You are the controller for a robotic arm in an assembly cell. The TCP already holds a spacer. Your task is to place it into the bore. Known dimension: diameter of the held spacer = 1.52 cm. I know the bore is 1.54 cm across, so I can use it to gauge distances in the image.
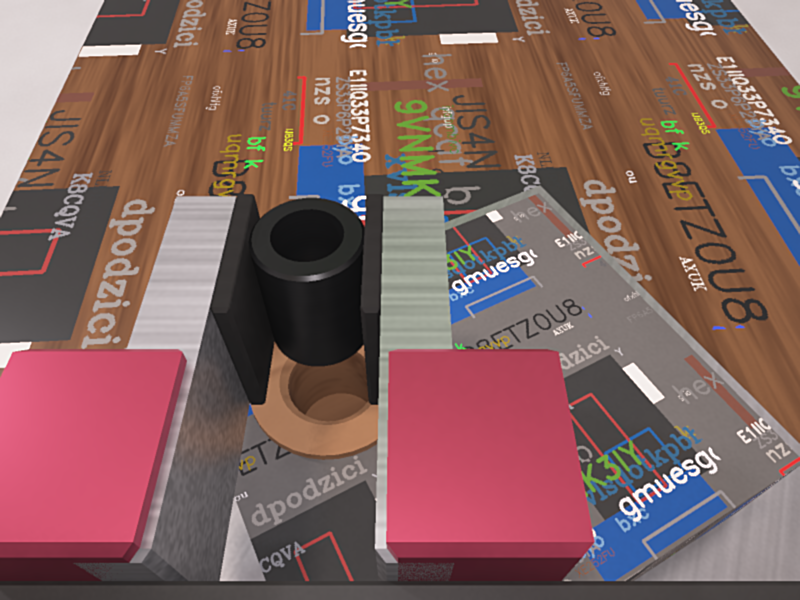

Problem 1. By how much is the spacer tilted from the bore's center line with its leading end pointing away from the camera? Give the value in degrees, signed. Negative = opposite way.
-0.9
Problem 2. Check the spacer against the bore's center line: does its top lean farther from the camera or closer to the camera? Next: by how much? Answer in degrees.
farther, 0.9°
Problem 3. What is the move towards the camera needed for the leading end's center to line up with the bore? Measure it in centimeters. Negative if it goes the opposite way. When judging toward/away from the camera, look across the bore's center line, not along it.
0.0
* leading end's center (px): (321, 325)
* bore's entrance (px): (330, 378)
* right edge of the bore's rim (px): (373, 369)
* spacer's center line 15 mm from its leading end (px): (311, 260)
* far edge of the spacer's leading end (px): (315, 288)
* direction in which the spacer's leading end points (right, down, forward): [-0.01, 0.62, 0.78]
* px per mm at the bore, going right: 5.7
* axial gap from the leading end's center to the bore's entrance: 1.6 cm
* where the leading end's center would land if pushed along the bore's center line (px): (331, 378)
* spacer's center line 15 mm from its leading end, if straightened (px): (310, 261)
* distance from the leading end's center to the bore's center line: 0.0 cm
